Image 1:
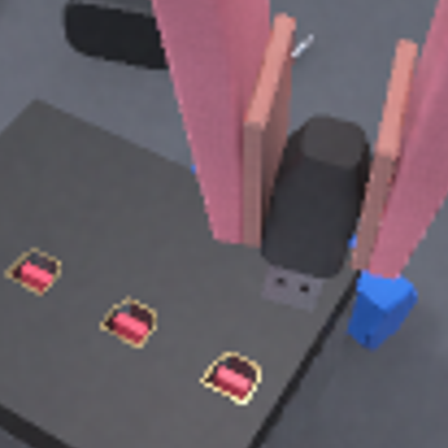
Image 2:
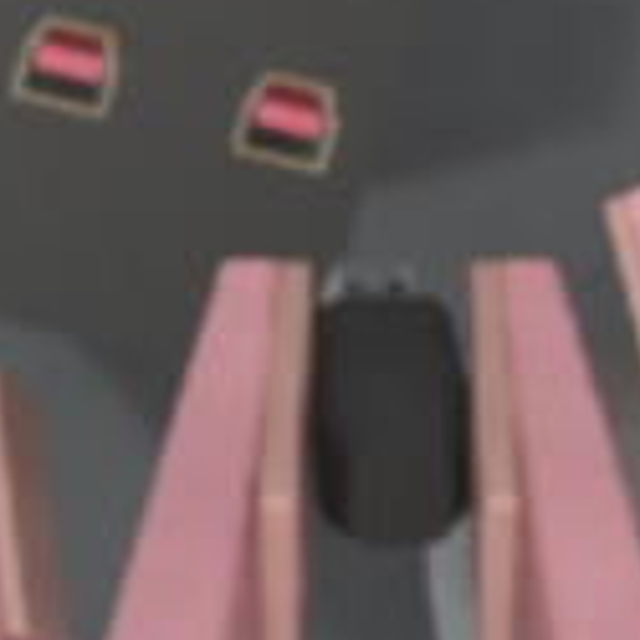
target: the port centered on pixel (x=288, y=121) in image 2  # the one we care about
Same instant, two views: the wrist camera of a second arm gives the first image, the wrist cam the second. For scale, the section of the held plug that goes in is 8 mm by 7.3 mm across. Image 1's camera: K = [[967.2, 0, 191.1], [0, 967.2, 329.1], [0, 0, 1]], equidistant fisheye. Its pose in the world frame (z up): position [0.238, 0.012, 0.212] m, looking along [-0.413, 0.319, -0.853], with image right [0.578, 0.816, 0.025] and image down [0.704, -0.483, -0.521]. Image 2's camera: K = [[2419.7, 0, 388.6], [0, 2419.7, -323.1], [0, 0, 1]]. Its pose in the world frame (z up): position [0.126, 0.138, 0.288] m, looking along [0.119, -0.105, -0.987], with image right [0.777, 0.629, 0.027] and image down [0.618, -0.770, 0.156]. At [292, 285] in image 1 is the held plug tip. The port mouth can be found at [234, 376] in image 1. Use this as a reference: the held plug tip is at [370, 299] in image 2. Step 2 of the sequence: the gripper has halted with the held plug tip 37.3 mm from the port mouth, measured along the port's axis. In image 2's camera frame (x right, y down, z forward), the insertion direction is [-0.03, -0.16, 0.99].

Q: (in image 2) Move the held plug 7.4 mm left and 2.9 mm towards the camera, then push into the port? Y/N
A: No. Tilt the held plug's tail end 3° left, pivoting on its tip. Roll it 15° clockwise, as seen from its tail end. Then make that move, and push it straight in.
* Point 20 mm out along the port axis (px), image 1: [241, 319]
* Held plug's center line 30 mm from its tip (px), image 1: [328, 158]
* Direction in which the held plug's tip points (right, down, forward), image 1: [-0.07, 0.50, 0.87]
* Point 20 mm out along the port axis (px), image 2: [285, 194]
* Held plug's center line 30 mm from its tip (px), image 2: [398, 473]
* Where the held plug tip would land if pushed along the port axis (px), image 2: [362, 147]
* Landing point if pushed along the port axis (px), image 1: [269, 399]

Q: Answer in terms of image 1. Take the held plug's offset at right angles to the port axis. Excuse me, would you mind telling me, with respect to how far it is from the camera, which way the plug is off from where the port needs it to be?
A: Too near the camera
